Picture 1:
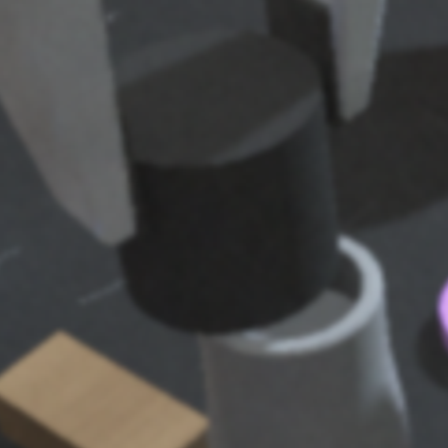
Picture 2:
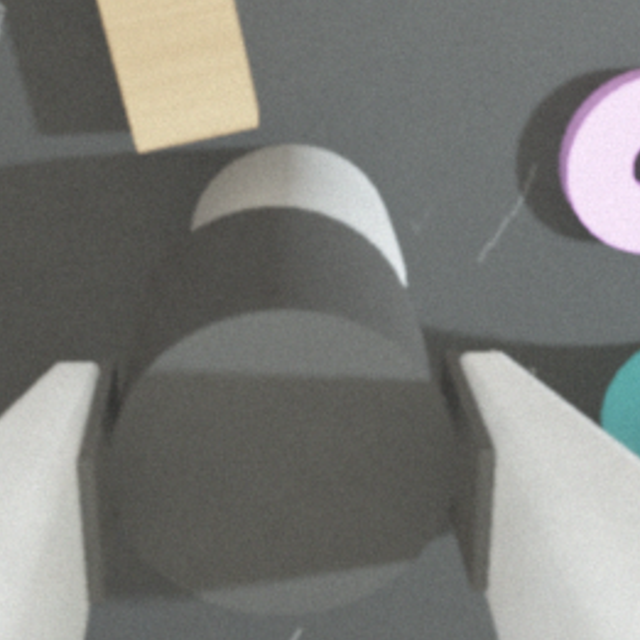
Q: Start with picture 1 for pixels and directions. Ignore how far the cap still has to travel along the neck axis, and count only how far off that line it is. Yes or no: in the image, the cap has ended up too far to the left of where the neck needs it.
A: Yes
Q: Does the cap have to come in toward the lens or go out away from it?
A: in
